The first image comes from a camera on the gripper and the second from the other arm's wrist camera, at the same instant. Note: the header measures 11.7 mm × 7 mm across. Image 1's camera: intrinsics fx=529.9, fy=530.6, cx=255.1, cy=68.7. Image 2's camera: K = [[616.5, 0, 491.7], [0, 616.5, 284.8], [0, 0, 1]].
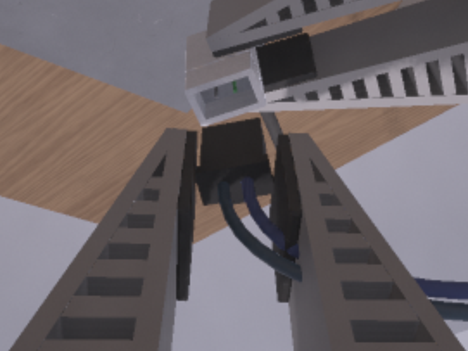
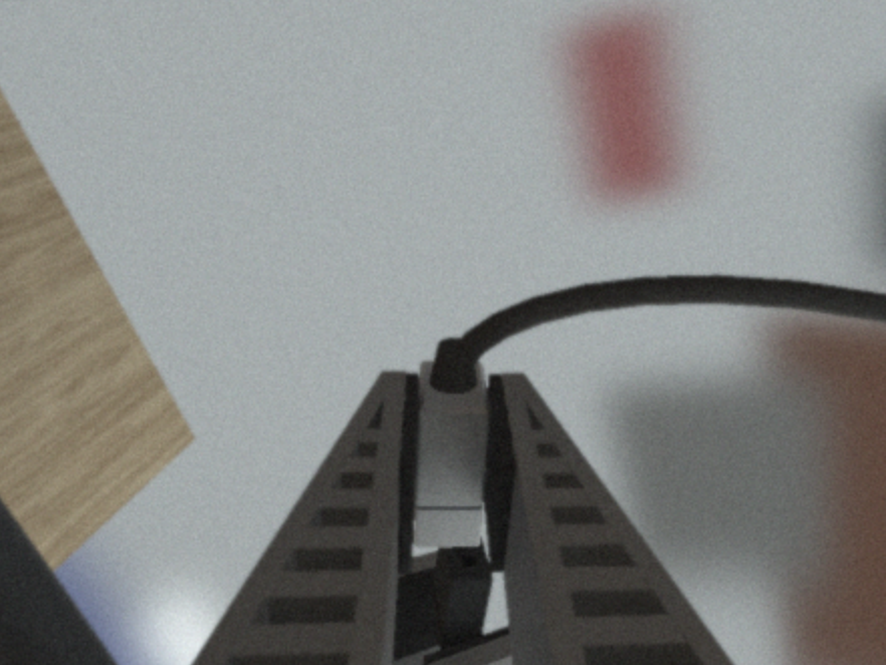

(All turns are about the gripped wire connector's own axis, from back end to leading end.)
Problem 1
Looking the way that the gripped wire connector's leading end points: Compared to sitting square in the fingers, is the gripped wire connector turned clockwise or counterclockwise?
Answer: counterclockwise

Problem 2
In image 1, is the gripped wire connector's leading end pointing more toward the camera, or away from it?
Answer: away

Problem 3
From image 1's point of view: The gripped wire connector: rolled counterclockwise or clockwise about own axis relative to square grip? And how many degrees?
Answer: 15 degrees counterclockwise
